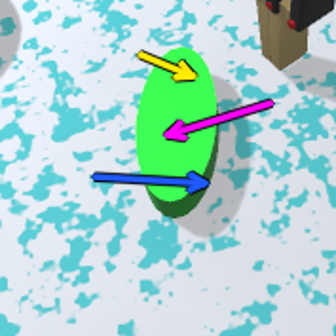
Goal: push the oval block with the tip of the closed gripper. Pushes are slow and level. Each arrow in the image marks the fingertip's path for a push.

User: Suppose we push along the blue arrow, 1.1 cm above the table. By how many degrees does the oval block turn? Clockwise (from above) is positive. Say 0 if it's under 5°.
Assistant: -43
